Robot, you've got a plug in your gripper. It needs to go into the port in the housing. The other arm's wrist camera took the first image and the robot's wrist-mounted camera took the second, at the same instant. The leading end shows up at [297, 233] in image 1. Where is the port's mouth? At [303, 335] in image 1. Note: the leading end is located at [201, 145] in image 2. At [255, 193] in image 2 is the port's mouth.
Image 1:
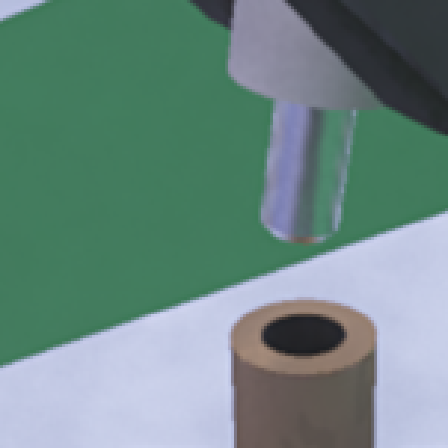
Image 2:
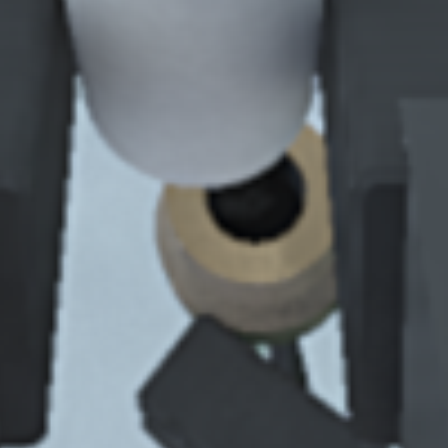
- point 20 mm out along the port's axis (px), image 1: [301, 62]
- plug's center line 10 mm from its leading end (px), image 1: [317, 93]
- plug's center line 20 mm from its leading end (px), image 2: [195, 8]
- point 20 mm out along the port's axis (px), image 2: [249, 131]
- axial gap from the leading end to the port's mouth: 6.3 mm
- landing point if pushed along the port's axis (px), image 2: [205, 163]
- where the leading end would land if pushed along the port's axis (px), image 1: [298, 311]

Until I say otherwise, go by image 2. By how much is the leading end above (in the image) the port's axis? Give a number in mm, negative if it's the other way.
1.8

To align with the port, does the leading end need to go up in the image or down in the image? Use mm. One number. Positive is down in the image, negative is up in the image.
1.8

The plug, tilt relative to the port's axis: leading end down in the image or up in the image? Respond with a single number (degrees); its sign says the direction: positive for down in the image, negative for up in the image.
9

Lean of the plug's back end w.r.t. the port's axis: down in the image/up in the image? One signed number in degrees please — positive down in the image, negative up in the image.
-9

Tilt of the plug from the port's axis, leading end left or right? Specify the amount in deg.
left, 1°

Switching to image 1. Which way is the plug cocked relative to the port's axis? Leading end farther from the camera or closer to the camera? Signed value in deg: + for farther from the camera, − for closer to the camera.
-5

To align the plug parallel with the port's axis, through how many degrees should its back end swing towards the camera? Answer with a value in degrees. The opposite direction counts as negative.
5
